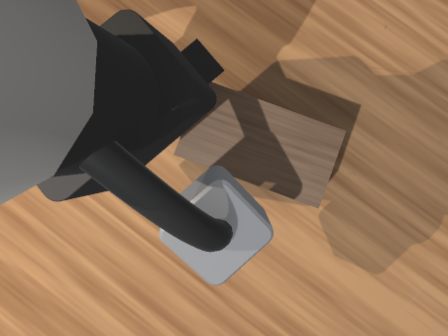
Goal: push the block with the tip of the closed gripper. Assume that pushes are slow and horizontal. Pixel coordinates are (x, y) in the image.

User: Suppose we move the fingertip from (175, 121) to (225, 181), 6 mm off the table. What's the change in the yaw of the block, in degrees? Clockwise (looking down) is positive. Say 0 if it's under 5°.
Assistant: -34
